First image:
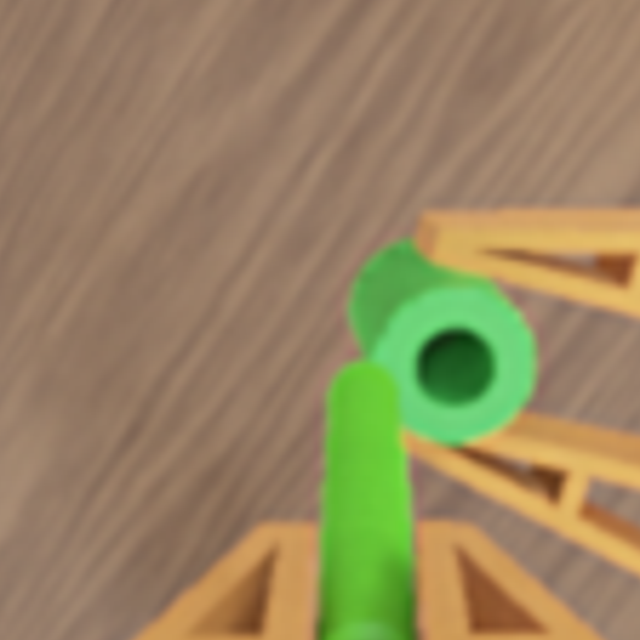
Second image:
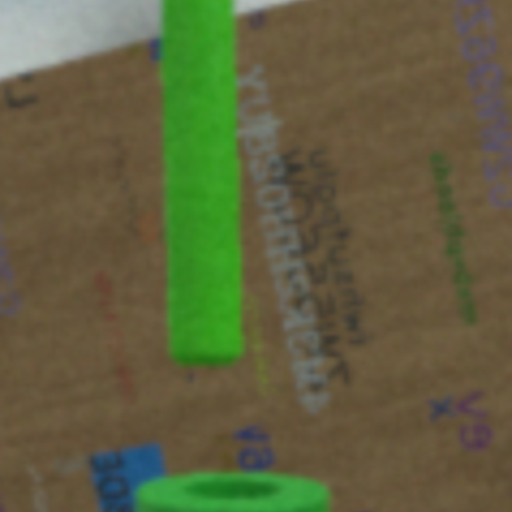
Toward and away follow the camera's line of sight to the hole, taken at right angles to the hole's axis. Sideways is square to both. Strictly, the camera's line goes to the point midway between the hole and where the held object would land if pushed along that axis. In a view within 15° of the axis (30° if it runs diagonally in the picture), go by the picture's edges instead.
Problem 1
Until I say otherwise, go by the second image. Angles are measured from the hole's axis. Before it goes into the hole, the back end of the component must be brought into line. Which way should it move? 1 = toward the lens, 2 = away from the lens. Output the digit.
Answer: 1
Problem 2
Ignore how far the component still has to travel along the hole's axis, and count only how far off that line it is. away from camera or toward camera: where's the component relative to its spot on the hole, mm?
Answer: away from camera, 12.4 mm
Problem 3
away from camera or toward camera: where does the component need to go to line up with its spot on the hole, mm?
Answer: toward camera, 12.4 mm
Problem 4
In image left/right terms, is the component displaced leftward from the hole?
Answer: Yes
